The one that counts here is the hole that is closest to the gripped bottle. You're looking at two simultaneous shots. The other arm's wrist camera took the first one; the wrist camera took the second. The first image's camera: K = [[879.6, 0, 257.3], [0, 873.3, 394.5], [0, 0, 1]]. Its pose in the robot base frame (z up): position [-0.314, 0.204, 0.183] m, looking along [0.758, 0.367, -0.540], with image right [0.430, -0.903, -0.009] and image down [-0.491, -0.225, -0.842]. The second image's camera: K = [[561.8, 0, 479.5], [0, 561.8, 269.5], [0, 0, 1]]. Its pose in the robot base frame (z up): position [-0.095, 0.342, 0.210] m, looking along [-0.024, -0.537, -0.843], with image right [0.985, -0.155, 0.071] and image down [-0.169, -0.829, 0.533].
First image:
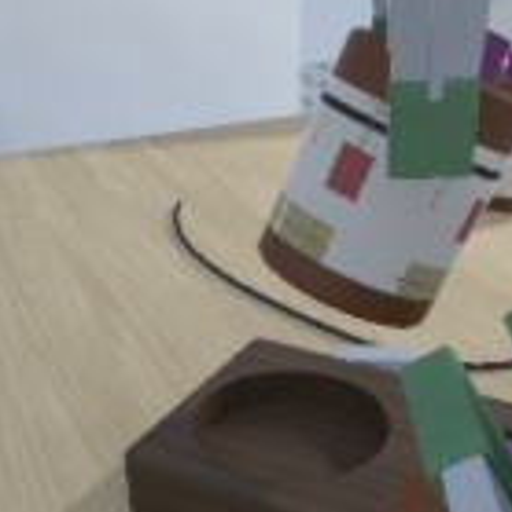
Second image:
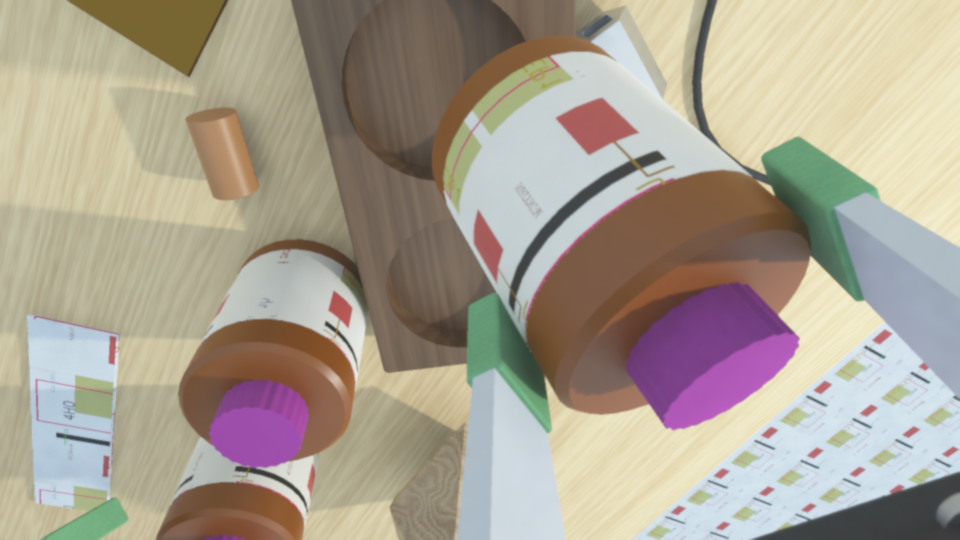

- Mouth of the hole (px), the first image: (291, 420)
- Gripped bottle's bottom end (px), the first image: (339, 285)
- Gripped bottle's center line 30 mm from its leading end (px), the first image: (381, 197)
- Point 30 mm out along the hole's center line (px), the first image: (292, 338)
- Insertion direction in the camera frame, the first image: [0.01, 0.84, 0.54]
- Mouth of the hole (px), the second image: (440, 91)
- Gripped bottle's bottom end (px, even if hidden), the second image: (528, 136)
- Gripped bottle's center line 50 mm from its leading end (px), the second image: (631, 262)
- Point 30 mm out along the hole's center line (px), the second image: (441, 120)
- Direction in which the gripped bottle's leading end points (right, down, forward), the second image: [-0.39, -0.69, 0.61]
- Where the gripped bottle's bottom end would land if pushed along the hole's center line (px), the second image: (511, 97)
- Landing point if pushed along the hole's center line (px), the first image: (334, 390)
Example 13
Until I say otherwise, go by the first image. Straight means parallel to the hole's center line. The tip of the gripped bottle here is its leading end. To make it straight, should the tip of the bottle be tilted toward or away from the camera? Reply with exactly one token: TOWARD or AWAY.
AWAY
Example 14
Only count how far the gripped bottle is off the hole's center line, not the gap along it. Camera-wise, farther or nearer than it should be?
Farther
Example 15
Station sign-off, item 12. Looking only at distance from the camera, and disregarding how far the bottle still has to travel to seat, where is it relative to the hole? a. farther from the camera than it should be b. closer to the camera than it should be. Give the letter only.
a
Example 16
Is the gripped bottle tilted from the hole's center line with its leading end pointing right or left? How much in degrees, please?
Left, 23°
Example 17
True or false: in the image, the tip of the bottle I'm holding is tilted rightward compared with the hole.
False
